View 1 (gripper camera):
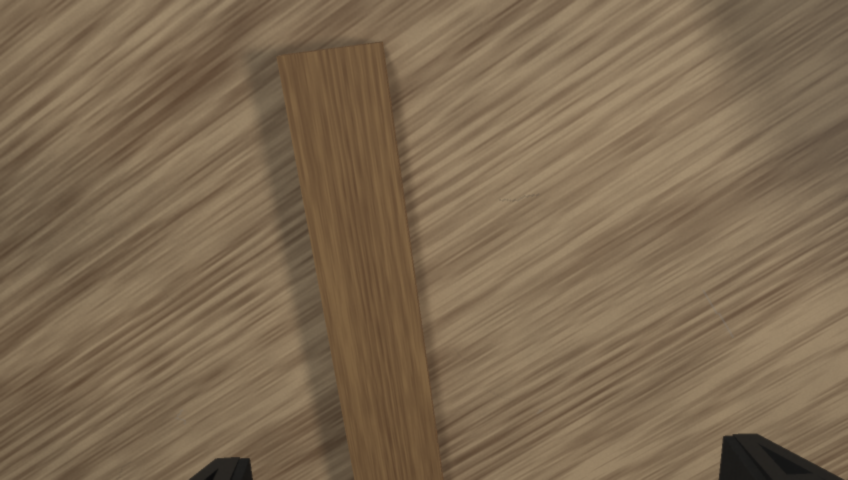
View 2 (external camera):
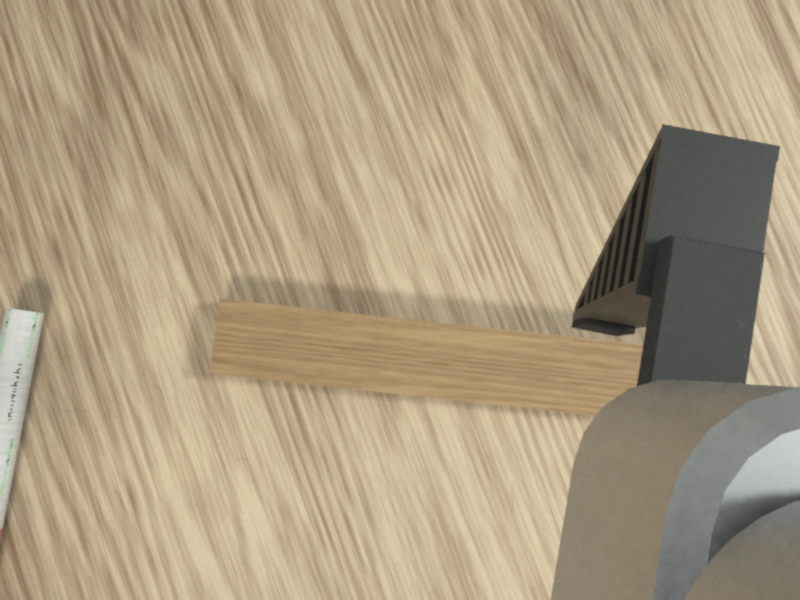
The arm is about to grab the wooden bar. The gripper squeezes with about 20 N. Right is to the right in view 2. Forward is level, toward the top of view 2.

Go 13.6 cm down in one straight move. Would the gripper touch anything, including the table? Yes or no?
Yes
